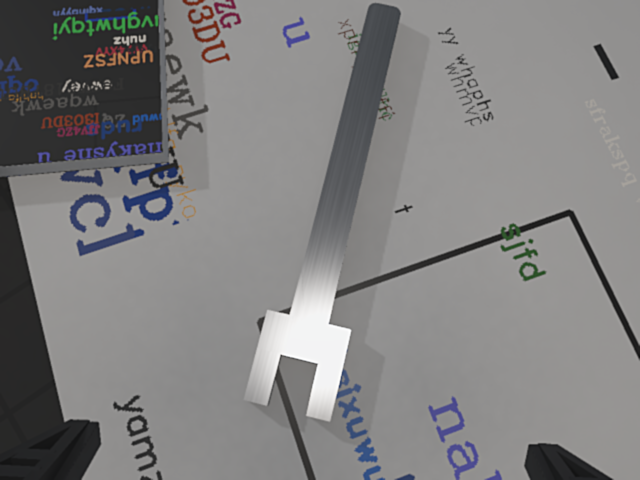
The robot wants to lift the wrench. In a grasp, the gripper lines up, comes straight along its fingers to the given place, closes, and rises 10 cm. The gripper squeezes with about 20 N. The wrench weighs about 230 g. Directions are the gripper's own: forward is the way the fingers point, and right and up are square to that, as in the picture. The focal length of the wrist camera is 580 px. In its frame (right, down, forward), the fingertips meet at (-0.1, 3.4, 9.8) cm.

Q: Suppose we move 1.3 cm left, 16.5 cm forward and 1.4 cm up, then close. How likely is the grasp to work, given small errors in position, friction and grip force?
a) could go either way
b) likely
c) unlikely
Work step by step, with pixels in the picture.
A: Open fingertips: (213, 154) and (380, 162)
Their height above the table: 0.8 cm
Way in: clear.
The fingers overlap it by 0.2 cm from their tips.
Width at the pads: 1.5 cm
Once gripped, the pads press on it head-on.
Weight: about 230 g
Center of mass: (336, 210)
The pads can hold that.
Answer: b

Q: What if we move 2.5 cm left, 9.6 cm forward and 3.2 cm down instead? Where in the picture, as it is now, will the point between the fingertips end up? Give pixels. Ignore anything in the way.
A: (245, 330)

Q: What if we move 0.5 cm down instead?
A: (311, 465)
